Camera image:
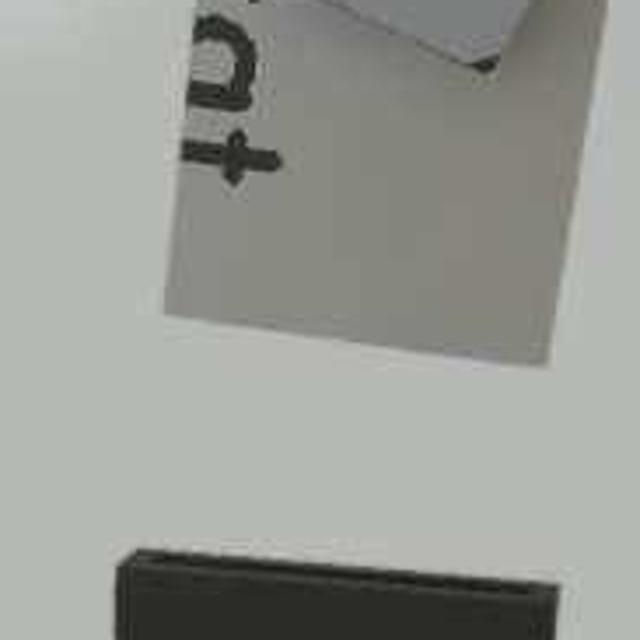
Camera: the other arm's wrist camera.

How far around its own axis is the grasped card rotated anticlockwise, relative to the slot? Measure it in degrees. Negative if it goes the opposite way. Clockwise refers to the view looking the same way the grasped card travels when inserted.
0
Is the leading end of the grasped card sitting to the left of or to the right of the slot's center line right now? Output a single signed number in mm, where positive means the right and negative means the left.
0.0
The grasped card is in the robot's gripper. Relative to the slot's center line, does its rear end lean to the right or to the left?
Right
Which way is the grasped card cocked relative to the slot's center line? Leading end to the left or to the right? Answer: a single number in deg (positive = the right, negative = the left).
-4
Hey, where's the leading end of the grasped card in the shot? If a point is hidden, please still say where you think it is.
(353, 341)
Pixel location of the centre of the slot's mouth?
(339, 574)
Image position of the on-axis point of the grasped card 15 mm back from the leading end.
(388, 88)
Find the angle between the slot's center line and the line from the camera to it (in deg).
77°
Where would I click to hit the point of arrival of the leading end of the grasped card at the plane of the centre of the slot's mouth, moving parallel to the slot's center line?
(339, 574)
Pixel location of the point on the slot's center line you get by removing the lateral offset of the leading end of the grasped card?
(353, 341)
